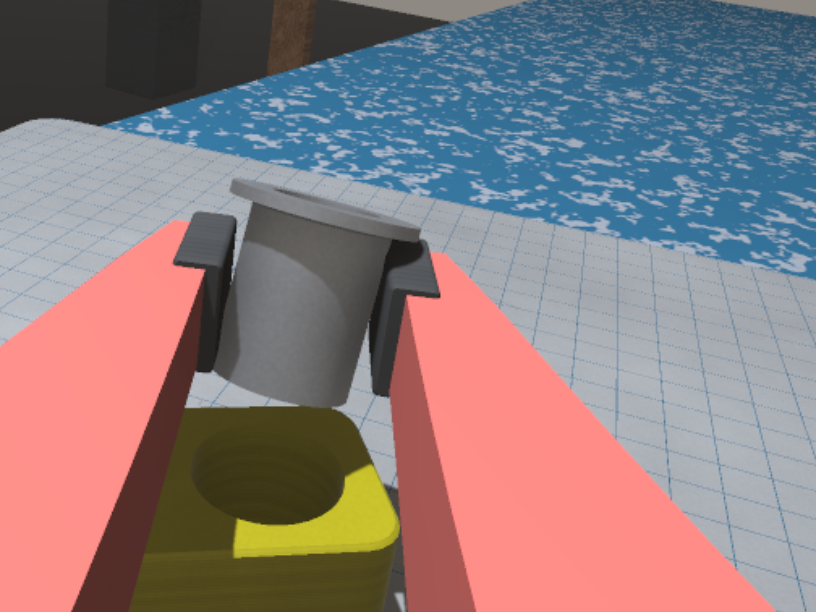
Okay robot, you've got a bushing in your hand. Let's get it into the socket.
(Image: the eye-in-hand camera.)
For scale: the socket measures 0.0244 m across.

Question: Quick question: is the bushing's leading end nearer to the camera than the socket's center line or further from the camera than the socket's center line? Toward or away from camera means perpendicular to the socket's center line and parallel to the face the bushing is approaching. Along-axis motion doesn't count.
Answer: further
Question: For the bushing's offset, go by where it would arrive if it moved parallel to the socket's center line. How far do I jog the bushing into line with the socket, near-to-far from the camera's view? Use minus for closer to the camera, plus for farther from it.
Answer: -7 mm
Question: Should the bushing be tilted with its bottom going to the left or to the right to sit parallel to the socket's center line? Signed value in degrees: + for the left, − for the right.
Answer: -8
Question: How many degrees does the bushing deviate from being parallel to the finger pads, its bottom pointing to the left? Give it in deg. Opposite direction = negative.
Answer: 8
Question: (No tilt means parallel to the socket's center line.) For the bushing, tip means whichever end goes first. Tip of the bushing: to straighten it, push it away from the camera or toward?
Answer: Away
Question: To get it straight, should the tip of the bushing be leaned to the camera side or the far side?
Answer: Lean it 18° to the far side.
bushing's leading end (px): [278, 380]
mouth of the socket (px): [267, 471]
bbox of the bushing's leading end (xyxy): [210, 356, 346, 407]
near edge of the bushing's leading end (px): [279, 400]
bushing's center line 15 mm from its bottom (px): [303, 290]
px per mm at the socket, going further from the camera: 4.1
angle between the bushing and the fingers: 106°
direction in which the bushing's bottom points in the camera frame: [-0.25, 0.96, 0.10]
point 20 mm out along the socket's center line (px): [281, 361]
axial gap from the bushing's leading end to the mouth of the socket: 12 mm
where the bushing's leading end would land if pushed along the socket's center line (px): [270, 445]
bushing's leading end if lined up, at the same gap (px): [276, 404]
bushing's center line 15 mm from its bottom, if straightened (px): [289, 296]
